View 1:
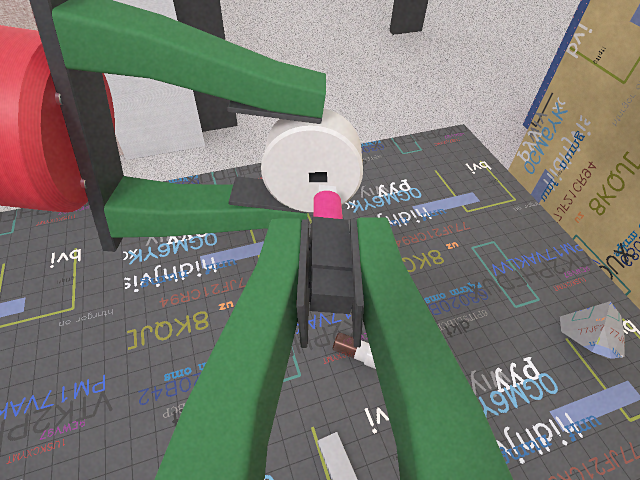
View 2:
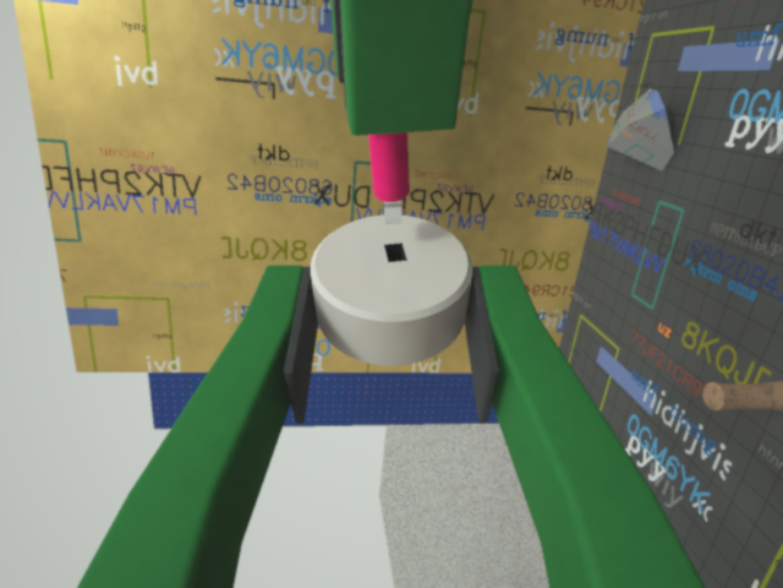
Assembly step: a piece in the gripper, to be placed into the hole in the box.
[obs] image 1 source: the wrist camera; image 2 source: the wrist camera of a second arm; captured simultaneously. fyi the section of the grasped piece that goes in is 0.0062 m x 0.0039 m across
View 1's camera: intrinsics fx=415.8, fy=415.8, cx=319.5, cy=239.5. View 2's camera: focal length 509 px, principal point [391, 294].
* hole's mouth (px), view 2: [395, 252]
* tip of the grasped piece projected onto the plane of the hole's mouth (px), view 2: [393, 243]
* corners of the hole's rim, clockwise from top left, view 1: [308, 172], [326, 172], [327, 182], [309, 182]

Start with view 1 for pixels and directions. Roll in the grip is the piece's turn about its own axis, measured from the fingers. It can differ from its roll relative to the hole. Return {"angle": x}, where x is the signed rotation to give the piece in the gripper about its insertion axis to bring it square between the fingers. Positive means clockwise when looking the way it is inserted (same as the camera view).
{"angle": -9}

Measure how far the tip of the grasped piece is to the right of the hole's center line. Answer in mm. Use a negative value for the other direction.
3

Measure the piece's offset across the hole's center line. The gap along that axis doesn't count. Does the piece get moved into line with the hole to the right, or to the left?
left

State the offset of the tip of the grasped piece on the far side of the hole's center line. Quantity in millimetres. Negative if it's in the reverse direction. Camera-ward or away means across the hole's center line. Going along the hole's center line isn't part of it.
0
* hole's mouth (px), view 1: [318, 177]
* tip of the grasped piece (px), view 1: [326, 189]
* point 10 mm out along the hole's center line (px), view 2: [395, 217]
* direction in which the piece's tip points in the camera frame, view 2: [0.06, 0.74, 0.67]
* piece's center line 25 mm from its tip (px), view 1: [328, 232]
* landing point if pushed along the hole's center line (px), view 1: [327, 177]

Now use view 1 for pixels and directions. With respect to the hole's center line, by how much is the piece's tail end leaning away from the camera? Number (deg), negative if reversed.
-3

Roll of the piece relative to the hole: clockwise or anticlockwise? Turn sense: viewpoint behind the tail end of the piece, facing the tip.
clockwise
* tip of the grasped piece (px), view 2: [393, 216]
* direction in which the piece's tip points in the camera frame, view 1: [-0.01, -0.63, 0.78]
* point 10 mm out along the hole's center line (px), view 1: [317, 193]
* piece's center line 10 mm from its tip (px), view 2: [390, 178]
